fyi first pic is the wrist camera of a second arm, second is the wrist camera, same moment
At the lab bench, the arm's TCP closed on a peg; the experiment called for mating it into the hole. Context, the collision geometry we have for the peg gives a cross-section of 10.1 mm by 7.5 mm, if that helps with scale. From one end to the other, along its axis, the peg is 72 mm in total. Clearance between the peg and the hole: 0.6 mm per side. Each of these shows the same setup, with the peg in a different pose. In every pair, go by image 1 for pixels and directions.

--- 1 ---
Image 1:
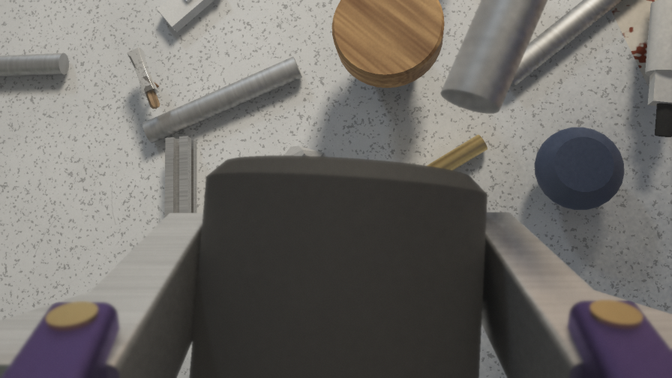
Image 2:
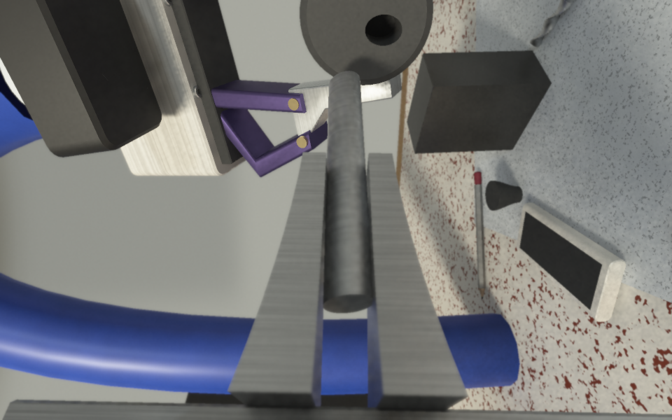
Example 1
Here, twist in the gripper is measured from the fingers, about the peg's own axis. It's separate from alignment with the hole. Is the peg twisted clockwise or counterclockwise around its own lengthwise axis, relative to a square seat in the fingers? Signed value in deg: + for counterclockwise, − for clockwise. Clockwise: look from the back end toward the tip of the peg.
30
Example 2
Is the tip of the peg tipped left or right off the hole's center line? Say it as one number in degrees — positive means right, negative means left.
-20
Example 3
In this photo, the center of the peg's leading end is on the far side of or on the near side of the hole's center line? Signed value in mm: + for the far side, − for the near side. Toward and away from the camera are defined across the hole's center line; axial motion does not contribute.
-12.3

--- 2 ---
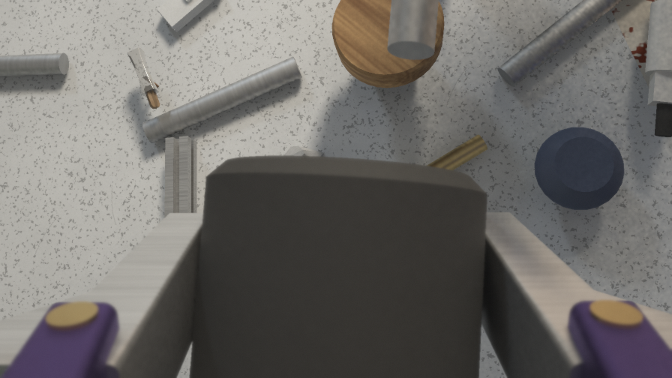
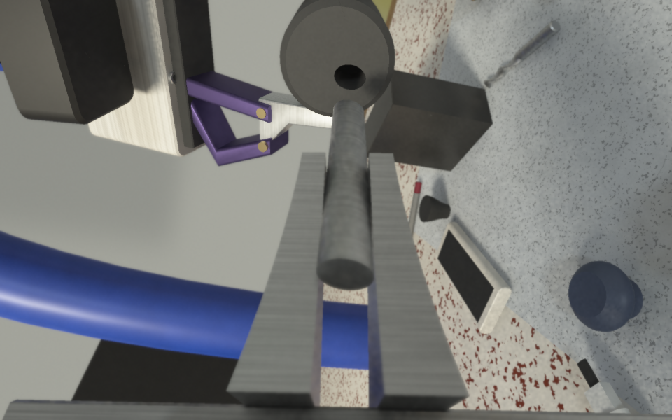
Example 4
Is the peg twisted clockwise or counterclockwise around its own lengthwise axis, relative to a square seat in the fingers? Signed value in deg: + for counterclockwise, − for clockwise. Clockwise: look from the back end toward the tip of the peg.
-16
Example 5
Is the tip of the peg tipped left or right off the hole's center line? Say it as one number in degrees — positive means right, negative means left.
-2

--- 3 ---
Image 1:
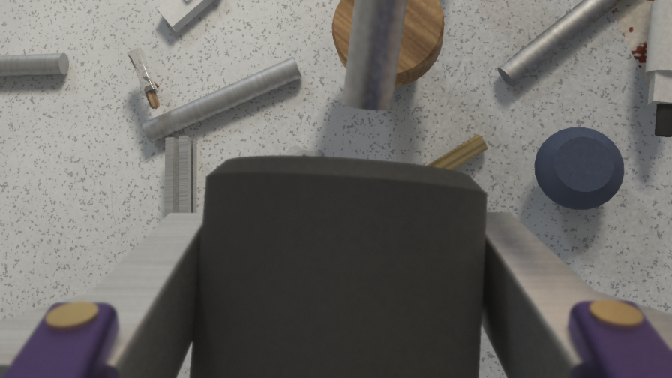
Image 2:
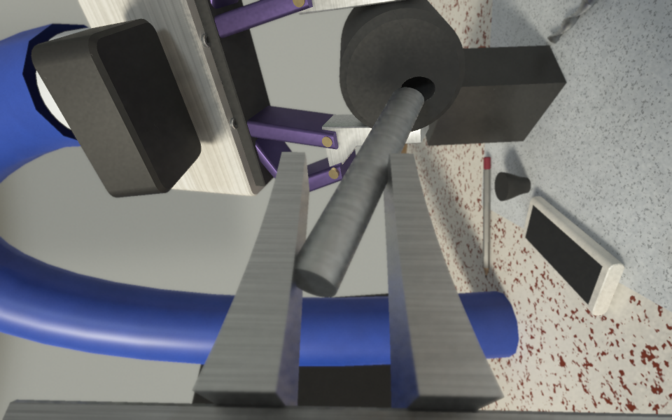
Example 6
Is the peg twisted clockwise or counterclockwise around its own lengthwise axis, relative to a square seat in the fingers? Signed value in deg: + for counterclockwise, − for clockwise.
1
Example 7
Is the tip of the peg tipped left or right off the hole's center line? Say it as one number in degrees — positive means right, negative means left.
-4
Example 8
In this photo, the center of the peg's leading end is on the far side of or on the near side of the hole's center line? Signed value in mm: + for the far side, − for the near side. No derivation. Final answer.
-4.6

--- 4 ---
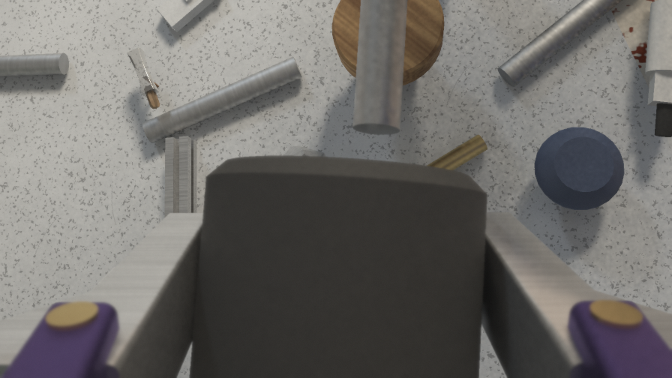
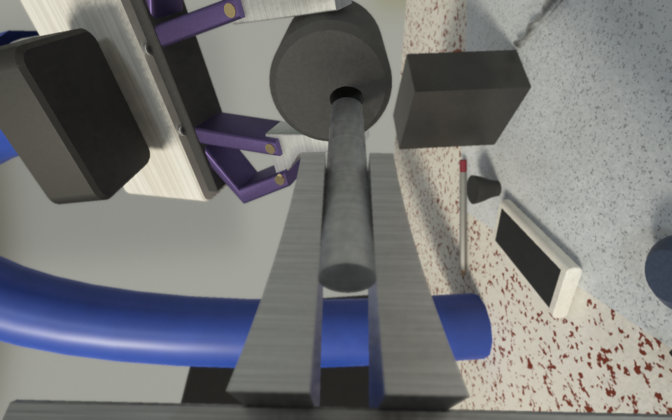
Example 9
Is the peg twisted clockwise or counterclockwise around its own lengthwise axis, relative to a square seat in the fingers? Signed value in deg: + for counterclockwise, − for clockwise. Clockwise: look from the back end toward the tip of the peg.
0
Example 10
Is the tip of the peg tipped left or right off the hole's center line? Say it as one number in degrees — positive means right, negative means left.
0
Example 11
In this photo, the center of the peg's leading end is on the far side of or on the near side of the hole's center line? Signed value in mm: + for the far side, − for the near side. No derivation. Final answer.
0.0
